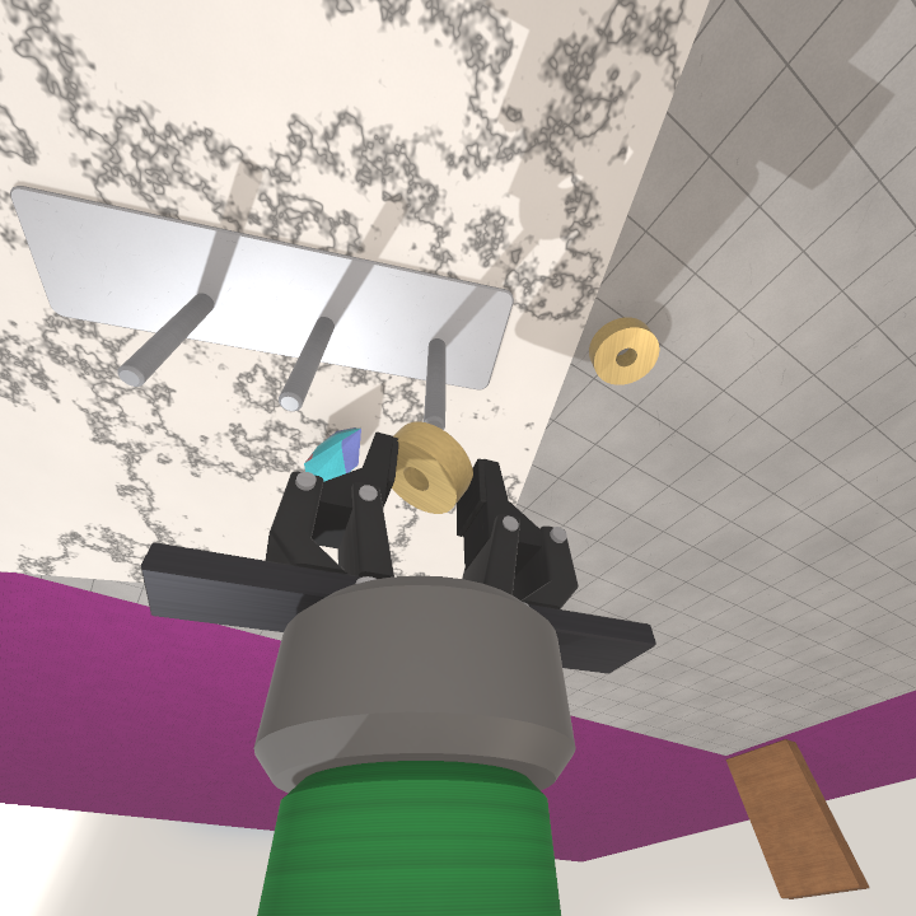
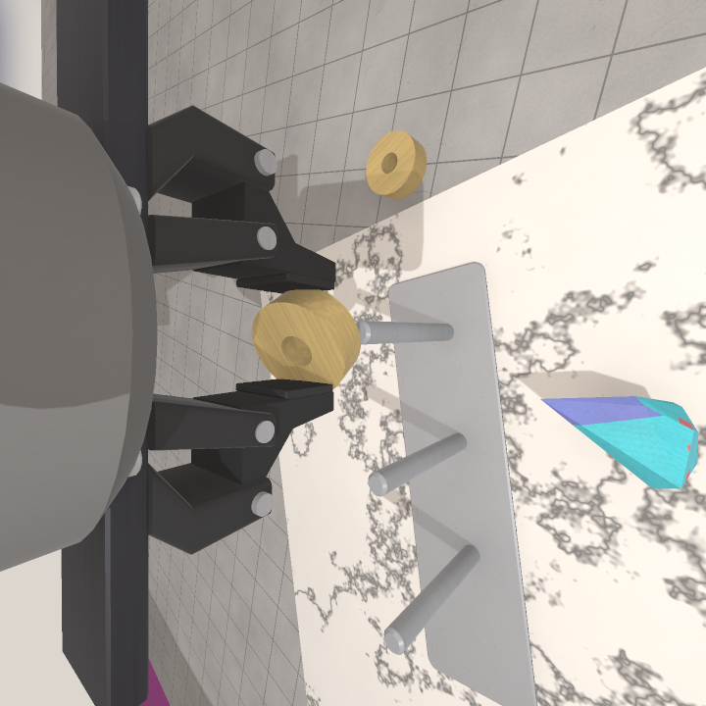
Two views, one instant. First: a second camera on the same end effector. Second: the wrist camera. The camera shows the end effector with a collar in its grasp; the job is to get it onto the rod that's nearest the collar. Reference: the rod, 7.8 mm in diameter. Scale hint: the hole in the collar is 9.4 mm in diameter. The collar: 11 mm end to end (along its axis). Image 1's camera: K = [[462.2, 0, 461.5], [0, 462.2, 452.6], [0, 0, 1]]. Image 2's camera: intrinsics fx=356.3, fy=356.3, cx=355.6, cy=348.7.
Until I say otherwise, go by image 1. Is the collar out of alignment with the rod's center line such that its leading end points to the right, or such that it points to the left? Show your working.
Leading end at (434, 458)
10 mm back along its center line: (417, 477)
If it were straight, that would be at (433, 480)
The difference has a component of 16.8 px to the left
At about 3.27 px/mm, that's 16.8 / 3.27 = 5.1 mm
Its rear end leans asin(5.1 / 10) = 31° that way, so its leading end points to the right
Final answer: right
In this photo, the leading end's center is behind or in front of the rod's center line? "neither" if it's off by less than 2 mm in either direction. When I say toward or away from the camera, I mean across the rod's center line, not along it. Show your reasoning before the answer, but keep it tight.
Image 1: leading end at (434, 458), rod at (434, 426)
Image 2: leading end at (315, 332), rod at (359, 332)
Let g be the gap along the axis, d the offset away from image 1's camera, and s the offset to the right in image 1
s ≈ 0.3 mm
In image 1 it looks 10.1 mm out along the axis: 0.61 g + 0.8 d = 10.1
In image 2 it looks 12.6 mm out along the axis: 0.65 g - 0.73 d + 0.21 s = 12.6
Solving: g = 18.0 mm, d = -1.1 mm
Final answer: neither
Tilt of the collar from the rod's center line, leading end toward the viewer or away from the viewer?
toward
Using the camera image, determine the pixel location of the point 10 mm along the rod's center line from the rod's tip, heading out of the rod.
(433, 445)
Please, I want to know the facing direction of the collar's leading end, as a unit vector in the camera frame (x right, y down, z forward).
[0.49, -0.59, 0.64]
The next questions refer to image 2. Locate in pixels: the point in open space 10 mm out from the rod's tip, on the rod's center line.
(337, 332)
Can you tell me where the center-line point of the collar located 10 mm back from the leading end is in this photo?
(297, 350)
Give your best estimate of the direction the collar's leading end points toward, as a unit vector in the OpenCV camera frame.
[0.40, -0.51, 0.76]
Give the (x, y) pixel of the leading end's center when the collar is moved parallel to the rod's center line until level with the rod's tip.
(356, 332)
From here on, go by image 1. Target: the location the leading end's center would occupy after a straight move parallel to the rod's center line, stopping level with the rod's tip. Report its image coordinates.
(435, 424)
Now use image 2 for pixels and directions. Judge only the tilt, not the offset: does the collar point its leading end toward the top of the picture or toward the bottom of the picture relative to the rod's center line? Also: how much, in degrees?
up, 28°
